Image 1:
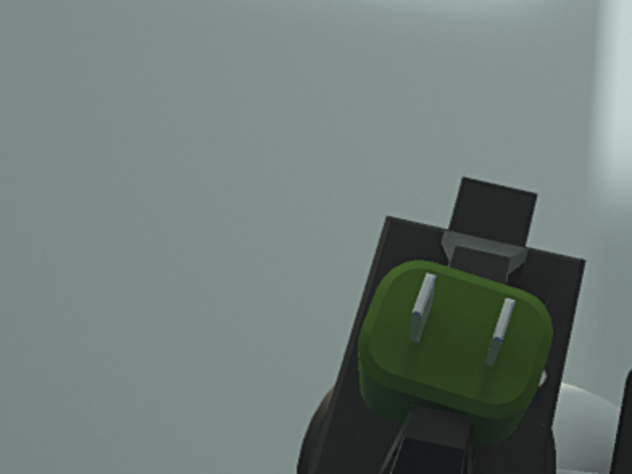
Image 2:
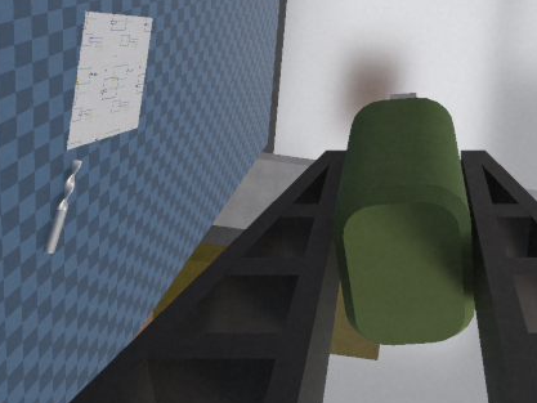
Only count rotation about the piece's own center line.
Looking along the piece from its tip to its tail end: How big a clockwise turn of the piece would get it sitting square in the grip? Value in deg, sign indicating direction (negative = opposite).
-5
